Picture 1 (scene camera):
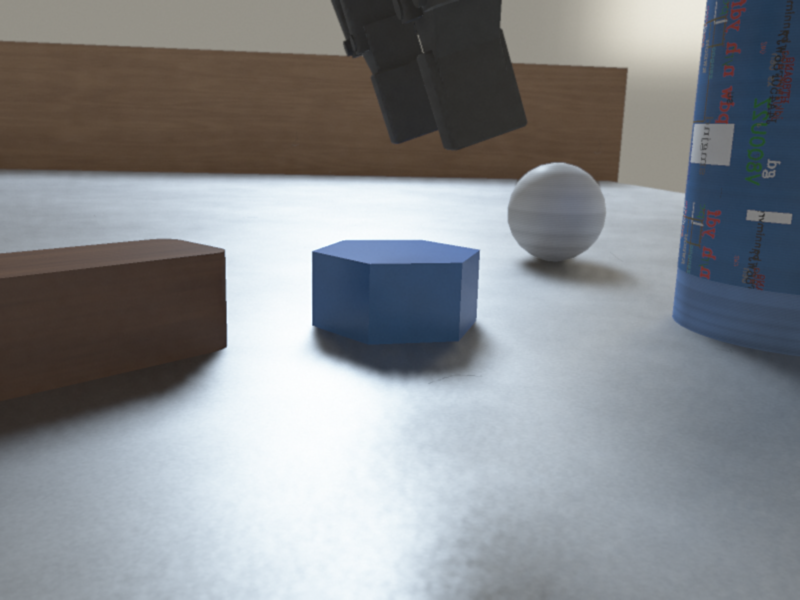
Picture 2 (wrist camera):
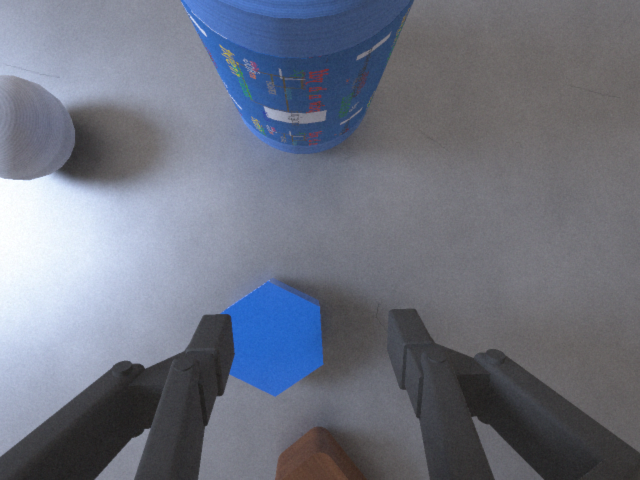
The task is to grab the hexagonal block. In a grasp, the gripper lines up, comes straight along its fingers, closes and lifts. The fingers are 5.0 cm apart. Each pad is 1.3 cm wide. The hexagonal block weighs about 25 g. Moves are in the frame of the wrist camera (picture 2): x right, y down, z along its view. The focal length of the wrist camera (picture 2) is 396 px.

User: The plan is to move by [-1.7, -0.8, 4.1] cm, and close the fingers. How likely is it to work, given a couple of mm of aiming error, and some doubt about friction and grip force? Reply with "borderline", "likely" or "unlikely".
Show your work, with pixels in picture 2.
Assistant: Open fingertips: [214, 293] and [331, 290]
Their height above the table: 0.9 cm
Way in: clear.
The fingers overlap it by 1.4 cm from their tips.
Width at the pads: 3.9 cm
Once gripped, the pads press on it head-on.
Weight: about 25 g
Center of mass: [274, 333]
The pads can hold that.
Answer: likely
